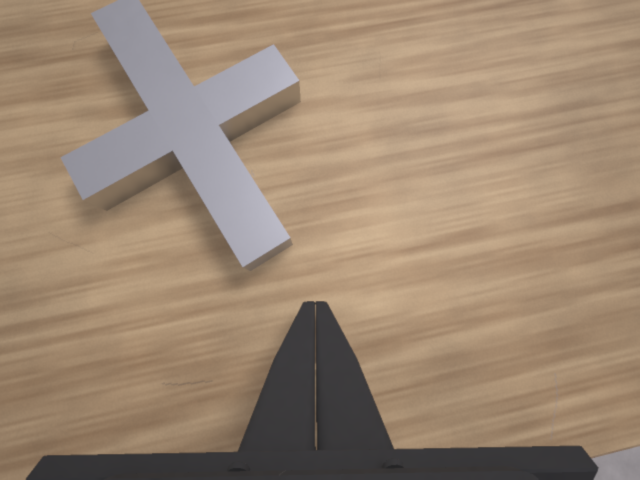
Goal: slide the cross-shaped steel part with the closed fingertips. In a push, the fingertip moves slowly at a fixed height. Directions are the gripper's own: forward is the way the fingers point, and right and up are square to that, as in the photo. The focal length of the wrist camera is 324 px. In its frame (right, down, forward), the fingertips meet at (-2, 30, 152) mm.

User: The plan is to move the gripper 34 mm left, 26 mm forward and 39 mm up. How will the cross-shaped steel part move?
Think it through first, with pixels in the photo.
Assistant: The push goes from (315, 303) to (246, 208).
In the photo, it goes mostly up.
The center of mass is at (190, 127).
The push's line passes through the center of mass.
Pushing up, through the center of mass, slides it with almost no turn.
Answer: It slides along with almost no turn.
